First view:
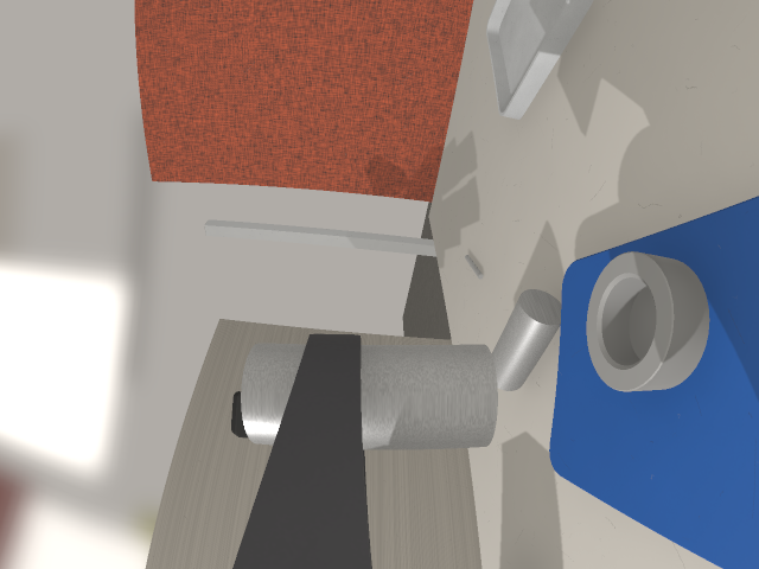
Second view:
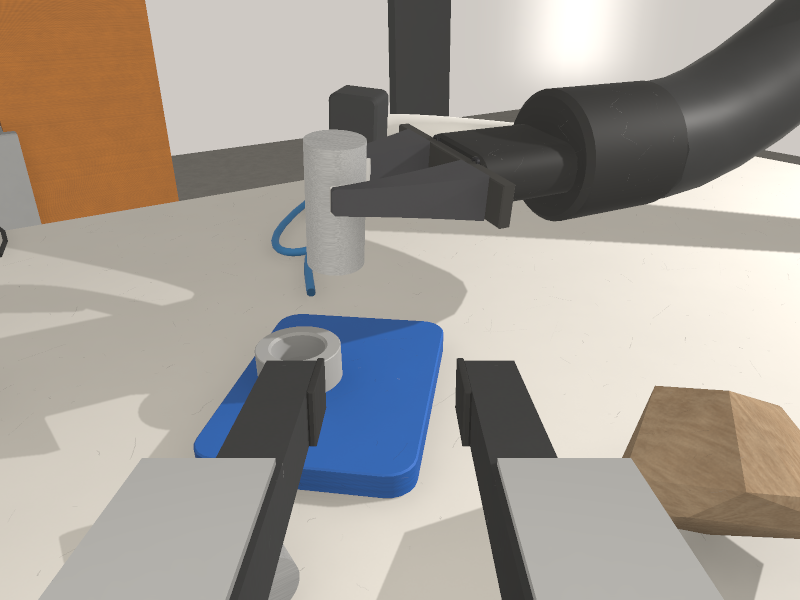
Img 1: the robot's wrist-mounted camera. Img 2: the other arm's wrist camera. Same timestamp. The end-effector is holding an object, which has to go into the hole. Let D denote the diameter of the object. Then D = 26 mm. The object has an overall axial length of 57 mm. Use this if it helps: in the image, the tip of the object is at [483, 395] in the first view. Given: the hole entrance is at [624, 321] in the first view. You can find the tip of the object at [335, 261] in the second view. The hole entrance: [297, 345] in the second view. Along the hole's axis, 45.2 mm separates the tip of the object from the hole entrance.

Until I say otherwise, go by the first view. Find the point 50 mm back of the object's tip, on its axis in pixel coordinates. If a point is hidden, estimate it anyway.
[283, 394]

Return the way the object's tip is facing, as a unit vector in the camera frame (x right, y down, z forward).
[1.00, 0.00, -0.02]

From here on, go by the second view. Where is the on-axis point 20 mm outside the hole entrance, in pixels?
[294, 309]

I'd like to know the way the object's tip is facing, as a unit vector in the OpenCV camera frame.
[-0.05, 0.84, 0.54]

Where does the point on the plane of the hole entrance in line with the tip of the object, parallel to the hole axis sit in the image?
[341, 347]

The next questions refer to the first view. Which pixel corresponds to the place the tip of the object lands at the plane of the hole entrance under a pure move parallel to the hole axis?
[621, 393]

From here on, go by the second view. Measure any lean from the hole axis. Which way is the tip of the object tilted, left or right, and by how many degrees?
Left, 2 degrees

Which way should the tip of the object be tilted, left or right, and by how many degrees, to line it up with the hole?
Right, 2 degrees

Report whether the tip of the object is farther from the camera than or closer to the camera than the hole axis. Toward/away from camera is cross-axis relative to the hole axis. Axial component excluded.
closer

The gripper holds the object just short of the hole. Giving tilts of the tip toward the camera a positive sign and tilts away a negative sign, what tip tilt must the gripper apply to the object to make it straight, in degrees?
+7°

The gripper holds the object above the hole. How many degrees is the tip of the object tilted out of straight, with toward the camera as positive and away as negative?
-7°
